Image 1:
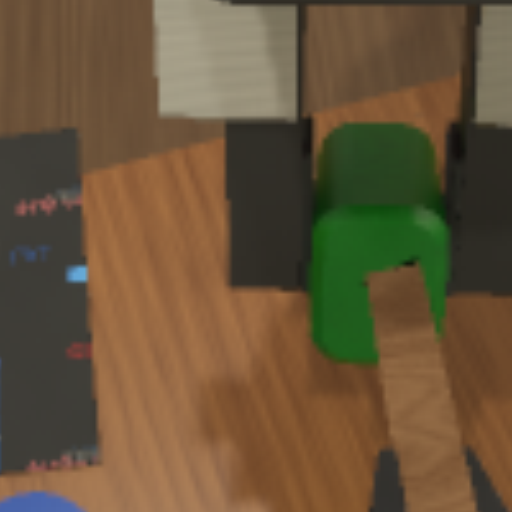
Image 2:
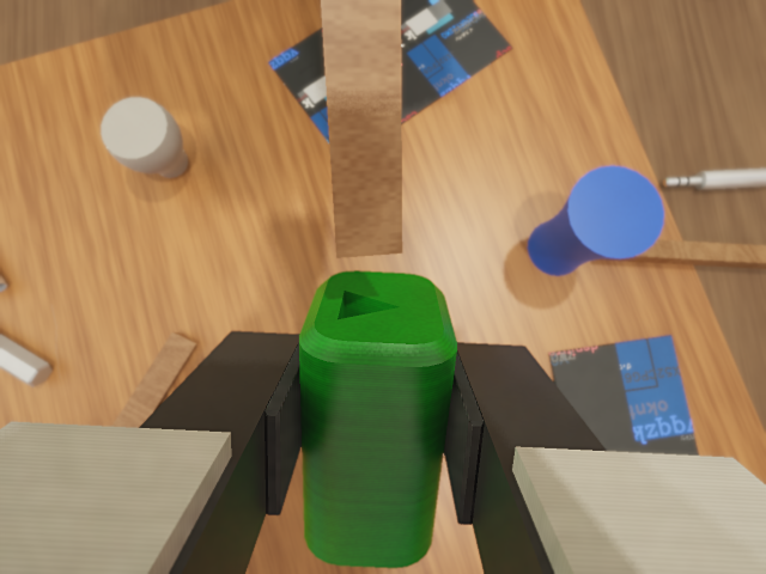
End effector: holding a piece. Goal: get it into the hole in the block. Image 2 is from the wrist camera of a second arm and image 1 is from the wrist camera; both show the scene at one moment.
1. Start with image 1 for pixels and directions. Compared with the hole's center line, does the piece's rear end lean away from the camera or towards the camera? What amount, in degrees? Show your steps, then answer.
If it were straight, the piece would be seen about 27° from end-on
It's seen about 29° from end-on
Its rear end leans 29 - 27 = 2° away from the camera, so its tip points towards the camera
So: Away, 2 degrees
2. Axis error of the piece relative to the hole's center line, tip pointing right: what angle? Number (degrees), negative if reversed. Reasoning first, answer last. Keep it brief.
Tip at (395, 282)
50 mm back along its center line: (428, 458)
If it were straight, that would be at (403, 450)
The difference has a component of 24.9 px right
At about 7.38 px/mm, that's 24.9 / 7.38 = 3.4 mm
Its rear end leans asin(3.4 / 50) = 4° that way, so its tip points left
So: -4
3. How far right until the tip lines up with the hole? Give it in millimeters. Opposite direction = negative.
0.3
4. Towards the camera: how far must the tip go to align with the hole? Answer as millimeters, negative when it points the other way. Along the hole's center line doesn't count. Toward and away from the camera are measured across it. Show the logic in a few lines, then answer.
Image 1: tip at (395, 282), hole at (397, 284)
Image 2: tip at (367, 250), hole at (360, 305)
Let g be the gap along the axis, d the offset away from image 1's camera, and s the offset to the right in image 1
s ≈ -0.3 mm
In image 1 it looks -0.4 mm out along the axis: 0.46 g + 0.89 d = -0.4
In image 2 it looks 7.9 mm out along the axis: 0.9 g + 0.43 d - 0.02 s = 7.9
Solving: g = 11.9 mm, d = -6.6 mm
So: -6.6
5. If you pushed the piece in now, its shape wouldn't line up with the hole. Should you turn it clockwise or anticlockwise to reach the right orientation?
Turn it anticlockwise.
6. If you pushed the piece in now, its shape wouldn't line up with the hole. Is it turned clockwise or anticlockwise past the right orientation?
It's turned clockwise past it.
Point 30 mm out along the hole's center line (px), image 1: (401, 370)
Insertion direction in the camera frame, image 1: [0.07, -0.33, 0.94]
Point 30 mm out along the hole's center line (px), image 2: (367, 113)
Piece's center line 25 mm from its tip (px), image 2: (360, 57)
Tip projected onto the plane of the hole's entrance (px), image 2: (364, 323)
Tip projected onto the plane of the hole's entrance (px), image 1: (393, 251)
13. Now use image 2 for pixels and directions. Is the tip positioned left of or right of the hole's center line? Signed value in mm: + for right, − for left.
0.6
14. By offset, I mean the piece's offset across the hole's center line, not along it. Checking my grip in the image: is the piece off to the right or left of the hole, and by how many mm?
Right, 0.6 mm
